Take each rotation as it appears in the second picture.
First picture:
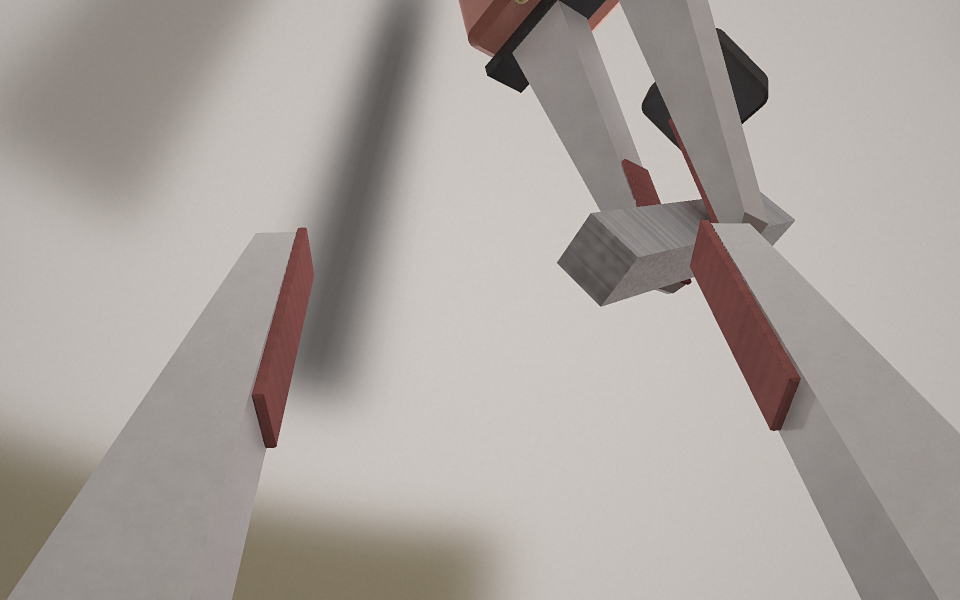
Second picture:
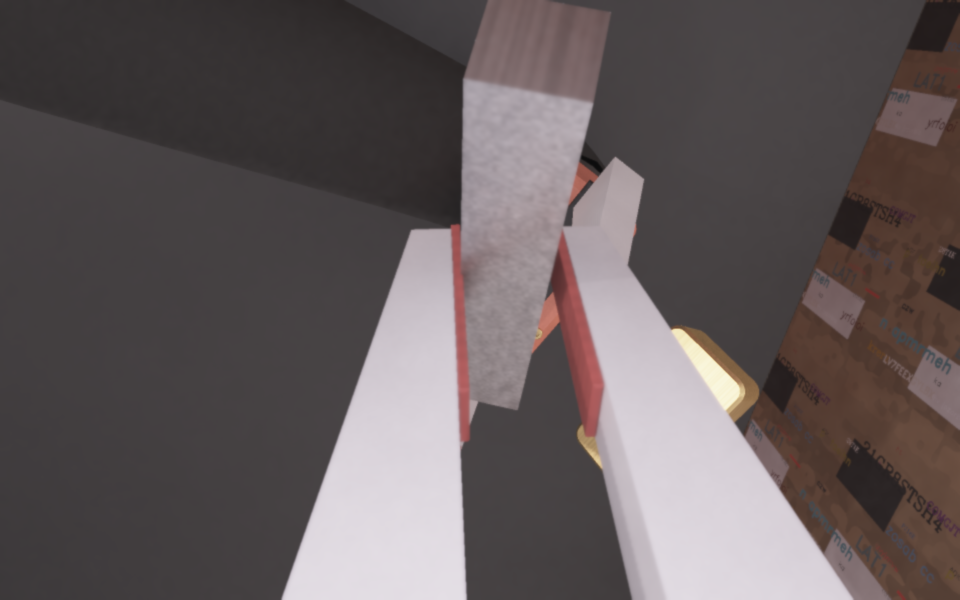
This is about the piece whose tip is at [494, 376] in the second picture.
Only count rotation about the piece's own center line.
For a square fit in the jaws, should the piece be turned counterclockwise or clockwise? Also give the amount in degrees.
15.0 deg counterclockwise
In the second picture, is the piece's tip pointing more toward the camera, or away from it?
away
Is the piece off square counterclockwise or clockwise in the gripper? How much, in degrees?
15.0 deg clockwise
